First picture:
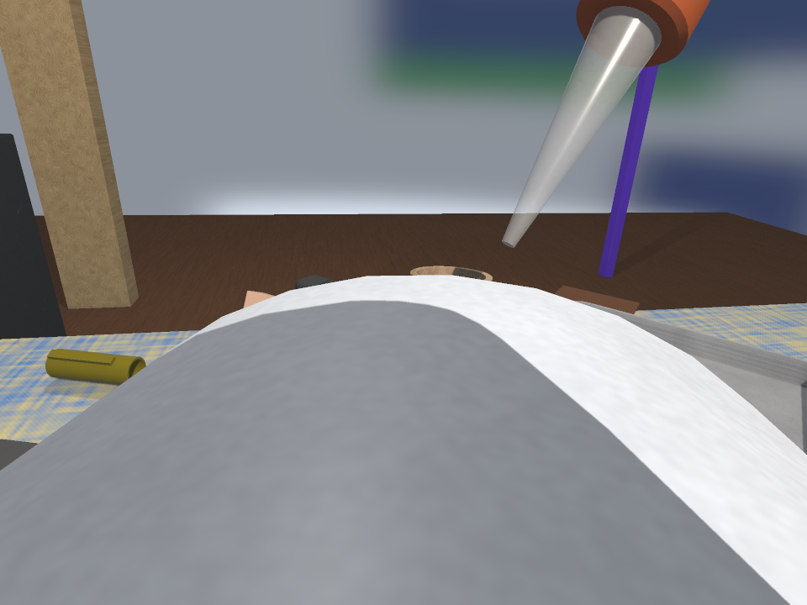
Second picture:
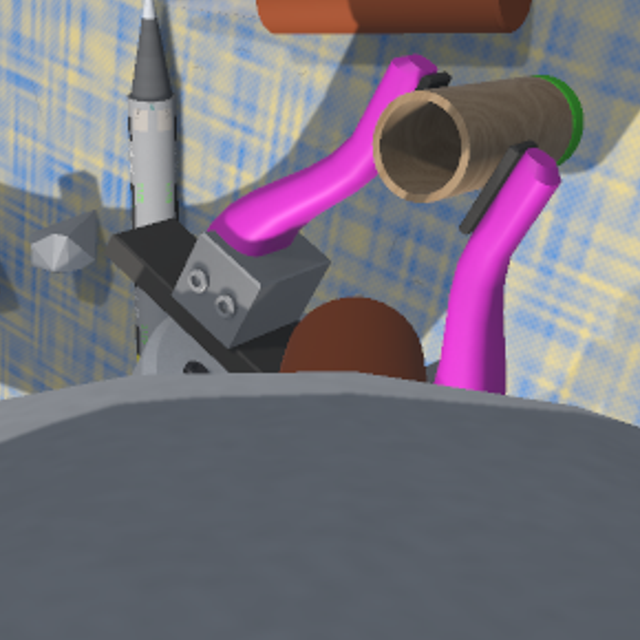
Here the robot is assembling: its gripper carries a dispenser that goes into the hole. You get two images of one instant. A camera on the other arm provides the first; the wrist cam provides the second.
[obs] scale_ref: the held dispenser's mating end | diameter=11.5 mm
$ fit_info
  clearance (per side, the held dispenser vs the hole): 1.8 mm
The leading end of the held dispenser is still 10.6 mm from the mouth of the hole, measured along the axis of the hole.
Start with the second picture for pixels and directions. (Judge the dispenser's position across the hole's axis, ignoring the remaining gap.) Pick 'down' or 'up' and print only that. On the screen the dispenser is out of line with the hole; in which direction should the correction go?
up

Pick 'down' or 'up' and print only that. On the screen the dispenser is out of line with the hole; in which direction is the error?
down

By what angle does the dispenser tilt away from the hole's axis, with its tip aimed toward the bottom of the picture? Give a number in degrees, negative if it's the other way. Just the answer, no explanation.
-9

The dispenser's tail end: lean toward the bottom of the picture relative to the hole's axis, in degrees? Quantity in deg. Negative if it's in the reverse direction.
9

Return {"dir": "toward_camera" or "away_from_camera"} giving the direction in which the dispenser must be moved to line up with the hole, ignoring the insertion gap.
{"dir": "toward_camera"}

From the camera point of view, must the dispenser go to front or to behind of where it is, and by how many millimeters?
To front, 12.2 mm

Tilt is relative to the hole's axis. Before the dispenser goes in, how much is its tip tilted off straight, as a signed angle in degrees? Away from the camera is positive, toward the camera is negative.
+29°

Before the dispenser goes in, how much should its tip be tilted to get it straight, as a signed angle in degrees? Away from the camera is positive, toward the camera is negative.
-29°

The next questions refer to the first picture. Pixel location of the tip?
(507, 244)

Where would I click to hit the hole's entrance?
(451, 274)

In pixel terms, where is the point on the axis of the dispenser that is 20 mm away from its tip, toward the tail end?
(566, 140)

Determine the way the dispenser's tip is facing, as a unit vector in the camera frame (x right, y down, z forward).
[-0.49, 0.87, -0.02]

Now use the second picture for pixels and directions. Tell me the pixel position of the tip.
(358, 300)

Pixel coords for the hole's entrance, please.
(419, 147)

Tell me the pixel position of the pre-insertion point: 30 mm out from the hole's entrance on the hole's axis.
(319, 168)

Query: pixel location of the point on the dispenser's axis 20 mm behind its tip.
(356, 328)

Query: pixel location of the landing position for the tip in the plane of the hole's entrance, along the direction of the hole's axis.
(391, 288)

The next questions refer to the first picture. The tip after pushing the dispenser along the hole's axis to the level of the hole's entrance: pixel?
(501, 305)

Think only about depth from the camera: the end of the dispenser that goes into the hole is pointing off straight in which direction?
Toward the camera
